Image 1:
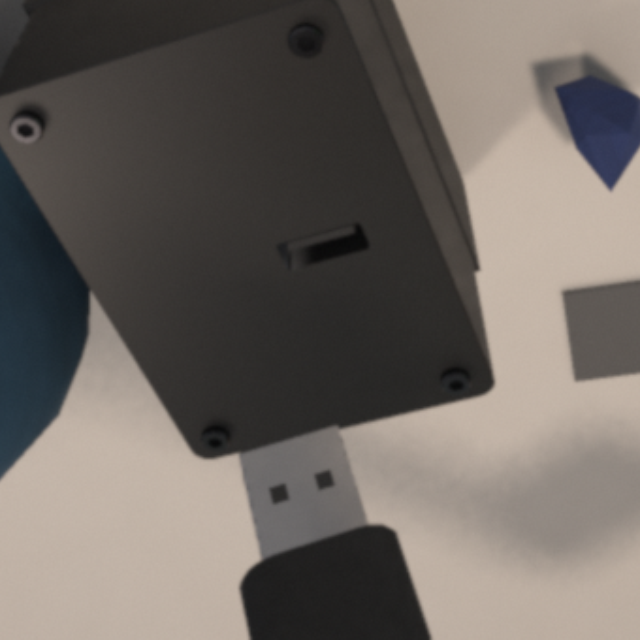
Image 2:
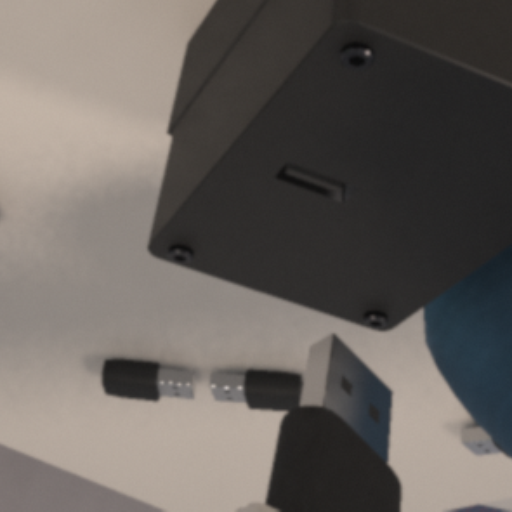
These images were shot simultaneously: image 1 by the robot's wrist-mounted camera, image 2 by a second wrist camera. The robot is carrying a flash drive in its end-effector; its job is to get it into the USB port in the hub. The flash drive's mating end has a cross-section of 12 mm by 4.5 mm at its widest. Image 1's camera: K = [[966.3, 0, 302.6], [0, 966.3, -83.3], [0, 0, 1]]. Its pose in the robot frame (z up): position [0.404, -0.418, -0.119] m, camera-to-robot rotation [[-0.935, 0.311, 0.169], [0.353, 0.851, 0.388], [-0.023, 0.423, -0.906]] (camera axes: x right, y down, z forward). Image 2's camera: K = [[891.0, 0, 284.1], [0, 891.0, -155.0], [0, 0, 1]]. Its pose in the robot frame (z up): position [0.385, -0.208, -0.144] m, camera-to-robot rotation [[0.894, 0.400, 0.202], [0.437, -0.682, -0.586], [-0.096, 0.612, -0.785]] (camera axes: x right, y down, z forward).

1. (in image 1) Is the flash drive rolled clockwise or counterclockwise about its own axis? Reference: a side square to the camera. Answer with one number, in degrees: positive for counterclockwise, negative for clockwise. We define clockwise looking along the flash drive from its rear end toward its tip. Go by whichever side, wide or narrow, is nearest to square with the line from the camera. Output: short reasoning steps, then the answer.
Across its tip, its midline runs from (239, 461) to (337, 432)
Square to the camera, that would run from (240, 464) to (337, 429)
So it's rolled about 6° clockwise
Answer: -6
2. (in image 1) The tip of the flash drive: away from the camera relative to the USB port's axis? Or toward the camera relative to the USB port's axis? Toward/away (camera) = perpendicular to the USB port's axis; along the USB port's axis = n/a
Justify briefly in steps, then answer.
Image 1: tip at (289, 446), USB port at (323, 246)
Image 2: tip at (351, 368), USB port at (316, 182)
Let g be the gap along the axis, d the offset away from image 1's camera, and s the offset to the right in image 1
s ≈ -3.8 mm
In image 1 it looks 22.5 mm out along the axis: 0.69 g + 0.72 d + 0.01 s = 22.5
In image 2 it looks 22.5 mm out along the axis: 0.85 g - 0.36 d - 0.38 s = 22.5
Solving: g = 27.1 mm, d = 5.4 mm
Answer: Away
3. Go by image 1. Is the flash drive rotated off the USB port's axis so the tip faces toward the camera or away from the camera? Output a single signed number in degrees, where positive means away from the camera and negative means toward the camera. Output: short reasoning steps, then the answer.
If it were straight, the flash drive would be seen about 54° from end-on
It's seen about 65° from end-on
Its rear end leans 65 - 54 = 11° away from the camera, so its tip points toward the camera
Answer: -11
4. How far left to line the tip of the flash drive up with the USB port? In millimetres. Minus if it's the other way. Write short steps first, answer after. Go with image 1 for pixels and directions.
Tip at (289, 446), USB port at (323, 246)
Gap along the axis ≈ 26.9 mm
Pushed straight in, it lands at (295, 274)
Its miss has a component of 26.6 px left
Scale that way ≈ 7.03 px/mm
Offset = 26.6 / 7.03 = 3.8 mm
Answer: -3.8
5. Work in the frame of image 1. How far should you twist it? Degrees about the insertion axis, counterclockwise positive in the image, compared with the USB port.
+18
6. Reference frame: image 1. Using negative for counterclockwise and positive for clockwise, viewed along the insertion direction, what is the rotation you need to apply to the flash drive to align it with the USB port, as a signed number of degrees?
-18°
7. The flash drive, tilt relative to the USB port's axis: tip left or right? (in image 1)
Left
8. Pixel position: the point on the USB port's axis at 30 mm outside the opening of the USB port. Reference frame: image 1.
(322, 440)
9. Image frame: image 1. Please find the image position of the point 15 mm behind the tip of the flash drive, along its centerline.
(326, 586)
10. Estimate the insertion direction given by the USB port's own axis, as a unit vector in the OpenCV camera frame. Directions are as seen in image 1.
[0.02, -0.42, 0.91]
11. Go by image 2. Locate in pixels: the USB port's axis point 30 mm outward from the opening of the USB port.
(300, 390)
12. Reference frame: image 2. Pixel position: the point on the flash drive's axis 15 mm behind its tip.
(338, 478)
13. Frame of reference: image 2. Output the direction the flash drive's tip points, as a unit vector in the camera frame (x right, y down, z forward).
[0.17, -0.31, 0.94]
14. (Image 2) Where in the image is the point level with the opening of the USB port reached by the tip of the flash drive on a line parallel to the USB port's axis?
(357, 183)
